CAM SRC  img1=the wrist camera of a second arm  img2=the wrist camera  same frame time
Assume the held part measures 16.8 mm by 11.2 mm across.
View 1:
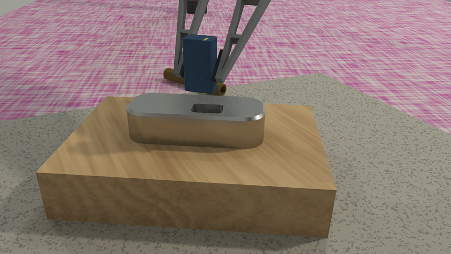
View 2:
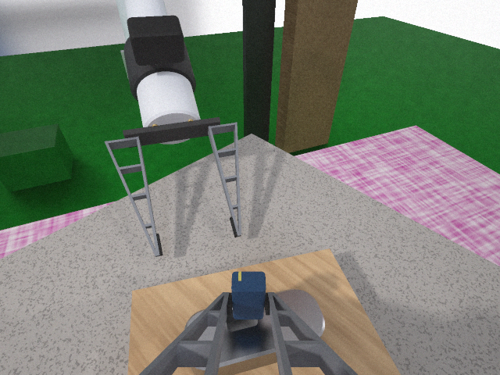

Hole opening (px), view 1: (207, 108)
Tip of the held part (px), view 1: (200, 89)
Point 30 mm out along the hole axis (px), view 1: (207, 58)
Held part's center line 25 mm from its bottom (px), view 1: (199, 45)
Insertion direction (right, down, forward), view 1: [-0.02, 0.89, 0.45]
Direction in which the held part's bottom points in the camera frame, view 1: [-0.01, 0.89, 0.45]
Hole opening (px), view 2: (241, 318)
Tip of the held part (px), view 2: (248, 309)
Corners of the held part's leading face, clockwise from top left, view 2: (233, 300), (262, 300), (263, 319), (232, 319)
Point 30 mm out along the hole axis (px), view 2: (240, 291)
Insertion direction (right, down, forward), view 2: [0.00, 0.75, 0.67]
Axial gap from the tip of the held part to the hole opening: 1.12 cm
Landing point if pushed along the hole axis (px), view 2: (248, 318)
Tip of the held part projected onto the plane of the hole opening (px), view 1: (201, 107)

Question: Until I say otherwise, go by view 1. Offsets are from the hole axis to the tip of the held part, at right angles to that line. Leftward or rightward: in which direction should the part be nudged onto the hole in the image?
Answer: Rightward

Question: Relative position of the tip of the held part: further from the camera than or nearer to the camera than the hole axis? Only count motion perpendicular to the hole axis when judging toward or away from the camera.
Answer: Further

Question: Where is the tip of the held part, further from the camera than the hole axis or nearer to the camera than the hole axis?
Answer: Further

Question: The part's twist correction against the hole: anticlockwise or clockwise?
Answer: The twist correction is anticlockwise.

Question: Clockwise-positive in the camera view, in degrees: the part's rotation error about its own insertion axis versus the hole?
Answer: 14.0°
